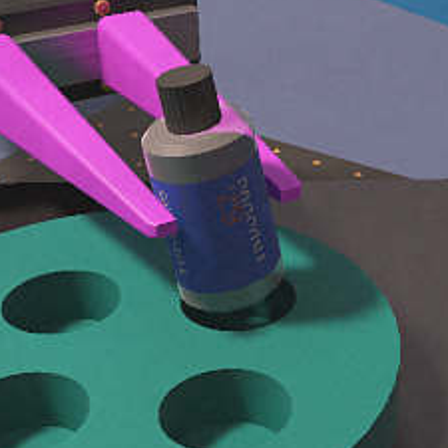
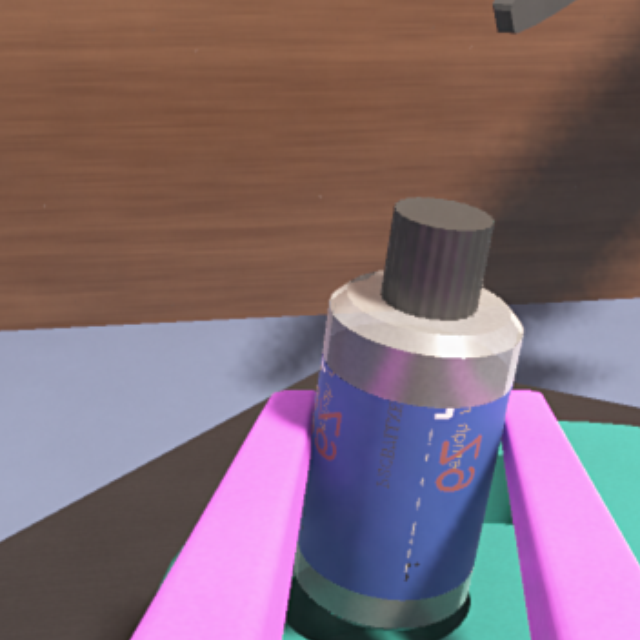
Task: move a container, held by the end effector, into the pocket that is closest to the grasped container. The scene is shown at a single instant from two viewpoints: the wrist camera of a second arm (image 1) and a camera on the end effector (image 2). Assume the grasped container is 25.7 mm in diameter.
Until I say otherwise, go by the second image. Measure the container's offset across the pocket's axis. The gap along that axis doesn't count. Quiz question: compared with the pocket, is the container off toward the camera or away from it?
Toward it
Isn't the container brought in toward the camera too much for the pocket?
Yes
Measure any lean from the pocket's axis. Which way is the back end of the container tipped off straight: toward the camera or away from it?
The back end is tipped toward the camera.
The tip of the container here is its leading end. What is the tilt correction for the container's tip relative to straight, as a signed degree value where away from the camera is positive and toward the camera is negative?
-5°
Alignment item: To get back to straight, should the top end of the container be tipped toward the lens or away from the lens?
The top end should be tipped 5° away from the lens.
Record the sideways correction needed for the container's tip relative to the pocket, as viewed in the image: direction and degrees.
Right, 9°
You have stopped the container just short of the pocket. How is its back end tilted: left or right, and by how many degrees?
Right, 9°
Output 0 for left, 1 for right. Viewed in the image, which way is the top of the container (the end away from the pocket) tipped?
1
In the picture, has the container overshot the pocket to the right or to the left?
It has overshot to the right.
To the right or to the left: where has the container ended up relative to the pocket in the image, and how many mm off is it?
To the right, 1 mm
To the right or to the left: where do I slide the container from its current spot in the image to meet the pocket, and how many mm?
To the left, 1 mm
